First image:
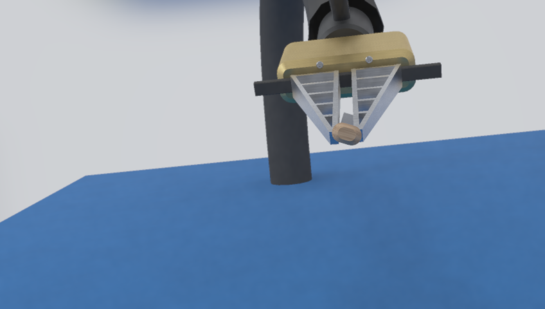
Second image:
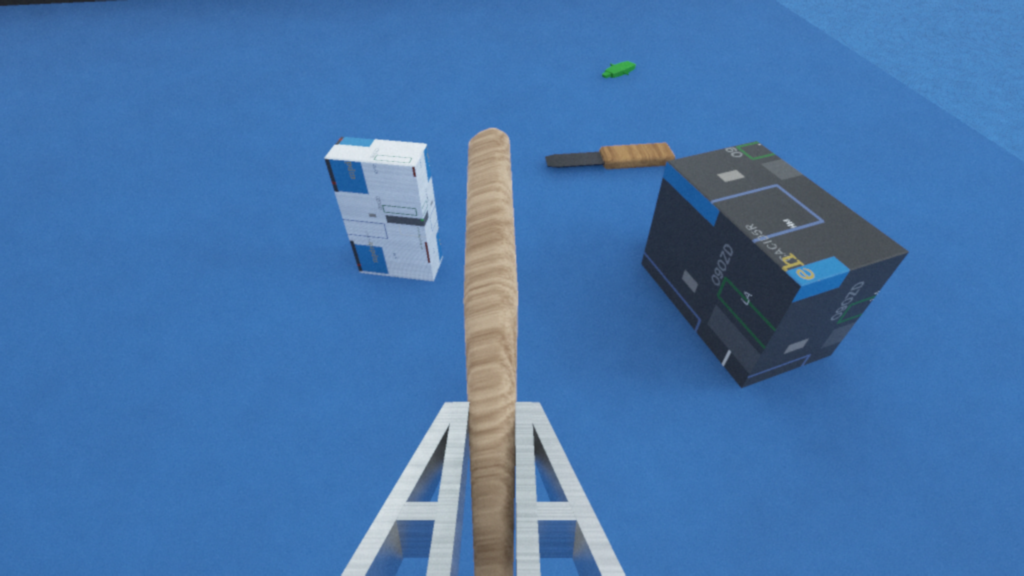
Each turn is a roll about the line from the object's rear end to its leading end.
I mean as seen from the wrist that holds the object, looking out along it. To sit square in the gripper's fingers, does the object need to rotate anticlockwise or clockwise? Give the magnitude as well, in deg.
Clockwise, 22°
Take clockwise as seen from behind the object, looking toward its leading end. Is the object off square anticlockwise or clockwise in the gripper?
Anticlockwise
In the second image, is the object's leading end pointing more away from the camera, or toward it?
Away
